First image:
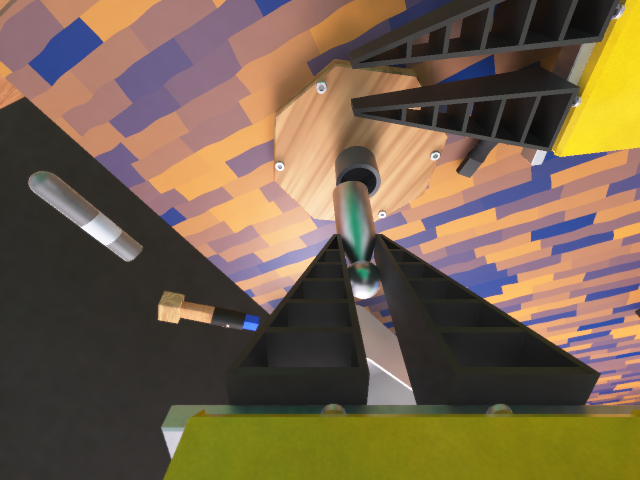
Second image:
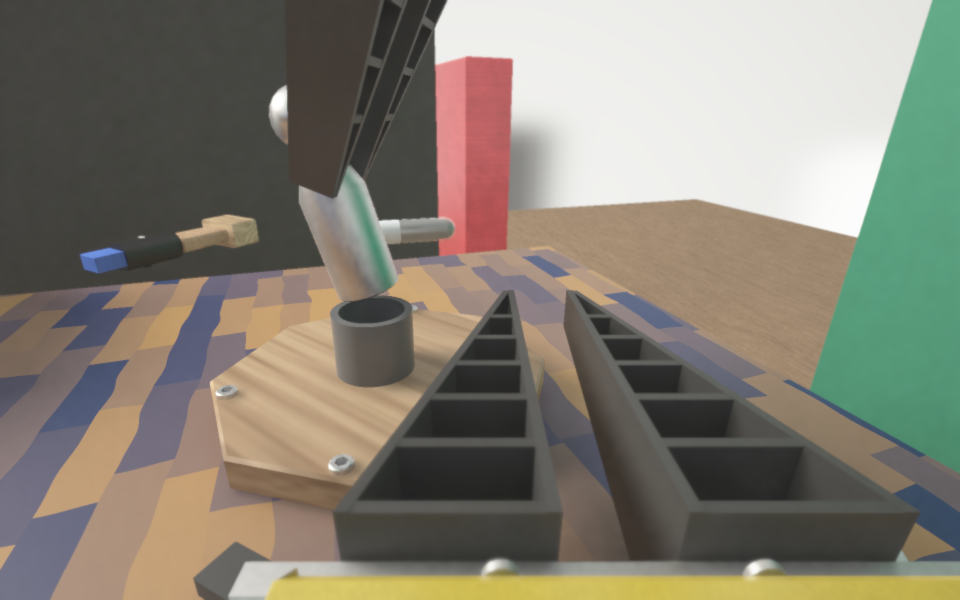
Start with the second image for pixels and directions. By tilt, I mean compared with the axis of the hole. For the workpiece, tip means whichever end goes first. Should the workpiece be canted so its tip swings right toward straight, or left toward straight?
Left

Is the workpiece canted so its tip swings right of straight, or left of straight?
Right

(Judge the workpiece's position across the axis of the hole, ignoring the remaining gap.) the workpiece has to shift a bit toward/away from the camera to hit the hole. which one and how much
toward, 5.7 mm

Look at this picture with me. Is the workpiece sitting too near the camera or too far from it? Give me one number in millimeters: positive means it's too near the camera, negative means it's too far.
-5.7 mm
